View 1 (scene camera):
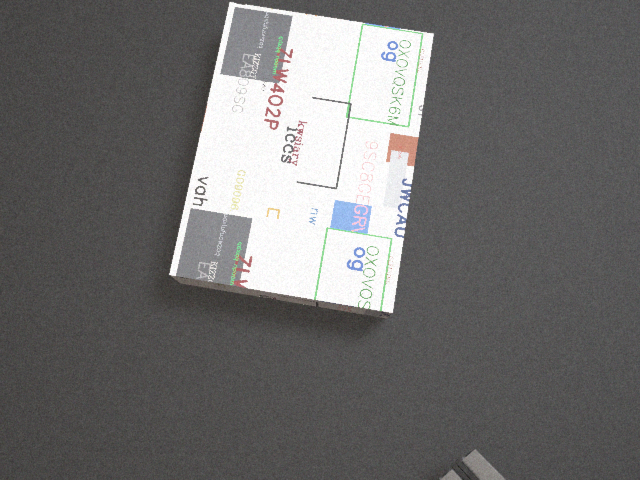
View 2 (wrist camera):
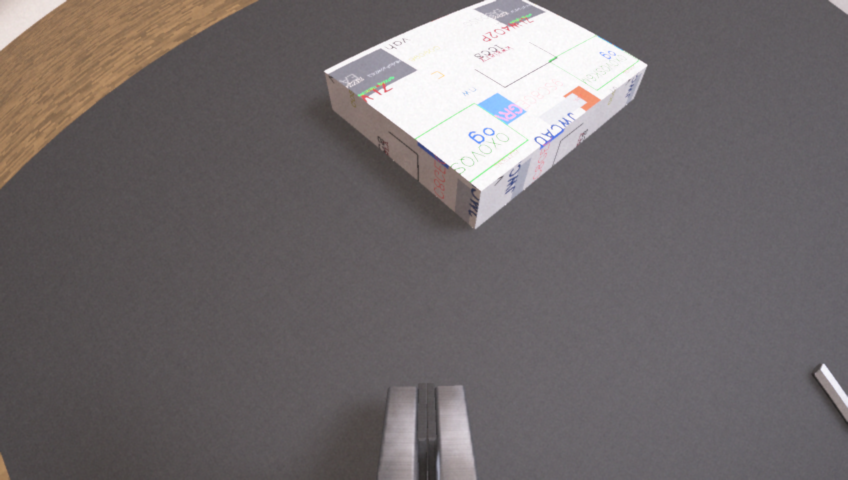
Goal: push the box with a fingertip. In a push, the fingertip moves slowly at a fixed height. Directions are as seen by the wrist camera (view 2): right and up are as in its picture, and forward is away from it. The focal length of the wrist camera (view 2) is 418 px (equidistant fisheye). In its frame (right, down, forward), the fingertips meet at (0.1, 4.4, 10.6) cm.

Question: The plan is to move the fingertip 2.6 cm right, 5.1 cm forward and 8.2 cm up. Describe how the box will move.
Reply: It slides along with almost no turn.

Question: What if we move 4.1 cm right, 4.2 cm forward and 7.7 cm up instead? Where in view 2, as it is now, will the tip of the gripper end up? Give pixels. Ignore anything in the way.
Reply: (536, 150)

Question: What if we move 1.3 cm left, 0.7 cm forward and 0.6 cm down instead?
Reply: (380, 414)

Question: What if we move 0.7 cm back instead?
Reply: (426, 416)

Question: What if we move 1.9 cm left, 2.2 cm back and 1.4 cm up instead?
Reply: (335, 381)
